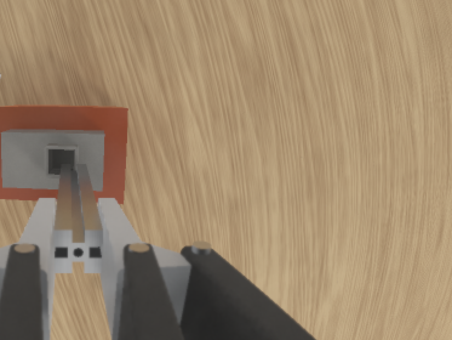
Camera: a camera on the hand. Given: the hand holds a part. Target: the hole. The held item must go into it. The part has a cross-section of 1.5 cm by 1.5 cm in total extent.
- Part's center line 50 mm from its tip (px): [75, 200]
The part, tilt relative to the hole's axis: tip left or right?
Left
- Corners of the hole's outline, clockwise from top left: [48, 149], [73, 150], [73, 175], [48, 174]
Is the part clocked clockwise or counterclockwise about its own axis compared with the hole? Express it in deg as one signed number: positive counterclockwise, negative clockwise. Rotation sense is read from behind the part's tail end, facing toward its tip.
1
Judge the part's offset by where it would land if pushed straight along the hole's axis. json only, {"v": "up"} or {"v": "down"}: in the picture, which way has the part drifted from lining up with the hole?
{"v": "down"}
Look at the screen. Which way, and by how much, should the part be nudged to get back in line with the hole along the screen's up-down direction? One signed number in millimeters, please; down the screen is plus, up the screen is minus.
-7.5 mm
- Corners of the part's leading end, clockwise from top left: [61, 163], [86, 163], [85, 187], [61, 187]
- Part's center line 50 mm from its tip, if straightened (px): [65, 199]
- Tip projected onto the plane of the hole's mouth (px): [74, 174]
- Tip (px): [73, 175]
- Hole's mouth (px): [60, 162]
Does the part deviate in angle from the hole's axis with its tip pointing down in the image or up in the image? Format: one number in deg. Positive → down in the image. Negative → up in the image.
0
